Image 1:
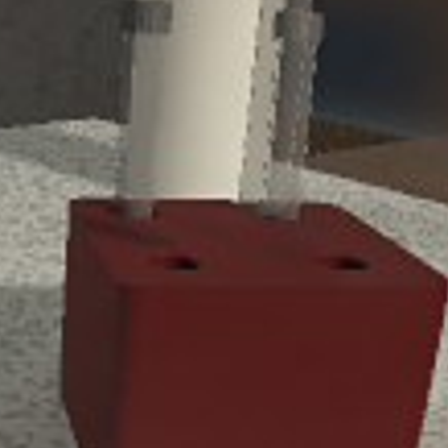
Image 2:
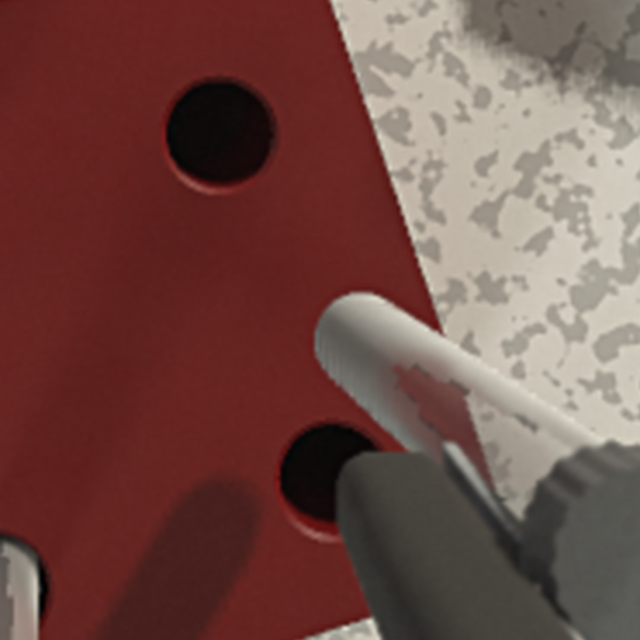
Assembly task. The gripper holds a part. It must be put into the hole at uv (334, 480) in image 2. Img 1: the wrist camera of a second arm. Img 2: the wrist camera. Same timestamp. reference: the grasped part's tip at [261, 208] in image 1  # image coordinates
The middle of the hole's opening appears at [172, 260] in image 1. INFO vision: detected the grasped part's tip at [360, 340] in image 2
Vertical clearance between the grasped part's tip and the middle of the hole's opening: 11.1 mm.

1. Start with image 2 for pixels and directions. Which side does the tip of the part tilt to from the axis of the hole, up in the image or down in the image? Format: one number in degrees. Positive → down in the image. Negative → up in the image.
1.2
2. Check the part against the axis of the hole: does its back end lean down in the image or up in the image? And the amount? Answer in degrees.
Up, 1.2°
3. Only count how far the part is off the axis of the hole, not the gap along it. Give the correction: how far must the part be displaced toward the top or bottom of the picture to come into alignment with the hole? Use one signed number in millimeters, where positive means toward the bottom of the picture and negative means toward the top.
+14.4 mm
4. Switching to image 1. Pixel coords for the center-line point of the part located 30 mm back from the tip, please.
[282, 33]
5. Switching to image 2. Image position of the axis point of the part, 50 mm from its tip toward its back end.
[510, 457]
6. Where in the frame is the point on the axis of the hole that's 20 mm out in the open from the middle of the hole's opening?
[365, 538]
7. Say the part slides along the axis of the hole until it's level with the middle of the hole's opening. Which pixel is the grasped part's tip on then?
[342, 319]
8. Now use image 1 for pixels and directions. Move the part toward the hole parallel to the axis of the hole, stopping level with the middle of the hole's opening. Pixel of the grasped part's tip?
[254, 270]
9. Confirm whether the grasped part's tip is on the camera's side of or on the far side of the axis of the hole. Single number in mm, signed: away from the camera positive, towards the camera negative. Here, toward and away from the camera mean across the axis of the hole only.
-0.8
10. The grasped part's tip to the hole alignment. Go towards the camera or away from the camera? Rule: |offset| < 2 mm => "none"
none
